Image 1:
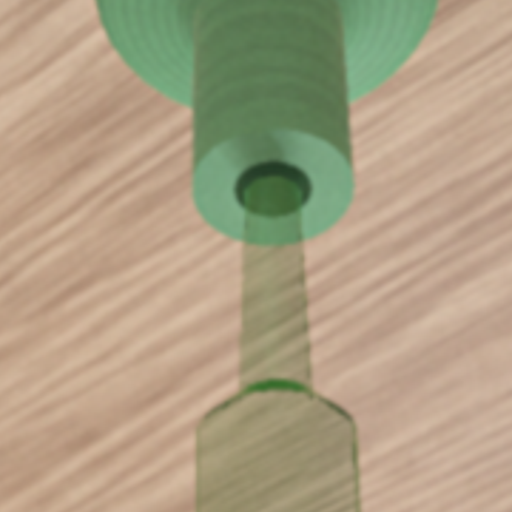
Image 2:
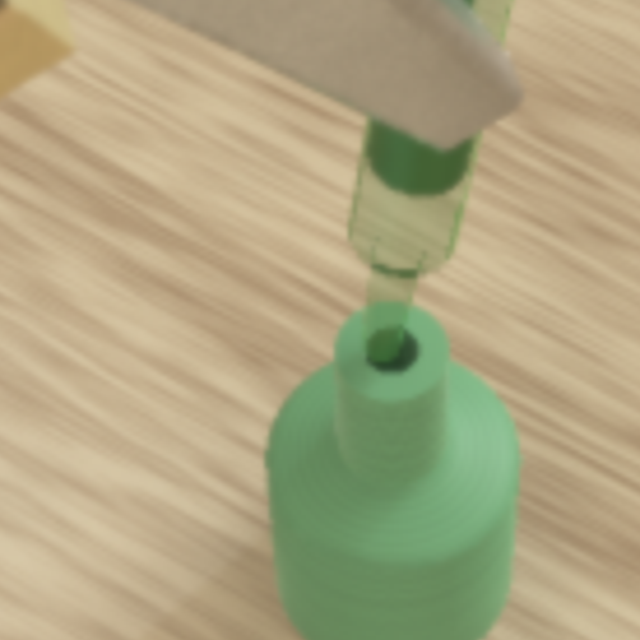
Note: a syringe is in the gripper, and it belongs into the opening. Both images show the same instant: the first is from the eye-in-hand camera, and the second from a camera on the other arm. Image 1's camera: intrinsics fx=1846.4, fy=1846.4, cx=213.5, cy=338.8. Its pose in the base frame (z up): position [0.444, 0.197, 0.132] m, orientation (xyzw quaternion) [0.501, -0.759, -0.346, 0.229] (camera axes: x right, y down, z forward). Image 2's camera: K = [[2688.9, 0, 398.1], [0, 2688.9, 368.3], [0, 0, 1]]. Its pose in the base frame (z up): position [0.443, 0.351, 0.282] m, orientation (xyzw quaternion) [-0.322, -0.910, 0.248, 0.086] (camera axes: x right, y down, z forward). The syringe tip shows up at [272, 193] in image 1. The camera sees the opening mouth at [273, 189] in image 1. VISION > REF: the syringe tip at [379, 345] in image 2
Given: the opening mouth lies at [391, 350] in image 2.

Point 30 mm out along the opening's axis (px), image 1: [282, 501]
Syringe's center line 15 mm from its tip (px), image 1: [275, 356]
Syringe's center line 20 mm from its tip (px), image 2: [400, 240]
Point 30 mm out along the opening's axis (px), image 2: [390, 196]
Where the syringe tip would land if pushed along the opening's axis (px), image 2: [380, 354]
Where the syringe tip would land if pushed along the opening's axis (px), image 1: [271, 176]
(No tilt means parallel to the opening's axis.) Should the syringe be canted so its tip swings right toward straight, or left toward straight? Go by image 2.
Right
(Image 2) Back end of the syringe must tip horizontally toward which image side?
Left
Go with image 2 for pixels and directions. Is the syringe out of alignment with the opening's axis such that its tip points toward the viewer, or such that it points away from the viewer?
Toward
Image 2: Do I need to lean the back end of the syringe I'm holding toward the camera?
Yes.
